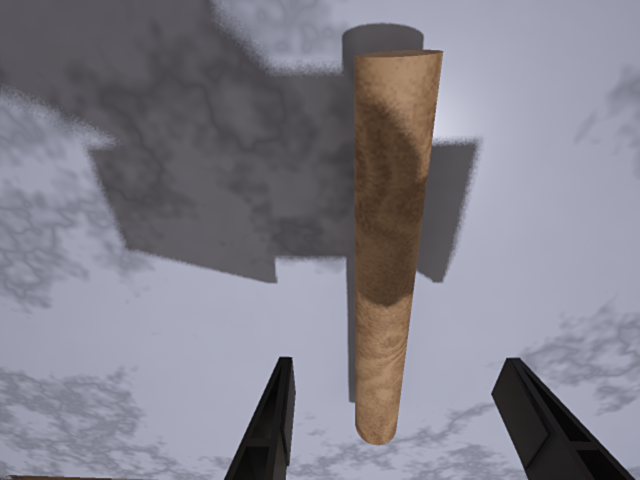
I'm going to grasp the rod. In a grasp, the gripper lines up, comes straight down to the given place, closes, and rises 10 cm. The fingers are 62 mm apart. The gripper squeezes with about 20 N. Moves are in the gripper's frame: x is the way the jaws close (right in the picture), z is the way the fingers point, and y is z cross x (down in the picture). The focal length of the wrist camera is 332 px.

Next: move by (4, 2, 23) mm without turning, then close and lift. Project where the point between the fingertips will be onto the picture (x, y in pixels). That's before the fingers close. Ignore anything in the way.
(395, 324)

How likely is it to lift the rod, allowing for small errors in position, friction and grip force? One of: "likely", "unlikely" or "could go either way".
unlikely

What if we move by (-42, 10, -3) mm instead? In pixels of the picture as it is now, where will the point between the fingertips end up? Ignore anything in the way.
(260, 401)

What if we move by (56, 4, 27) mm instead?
(531, 319)
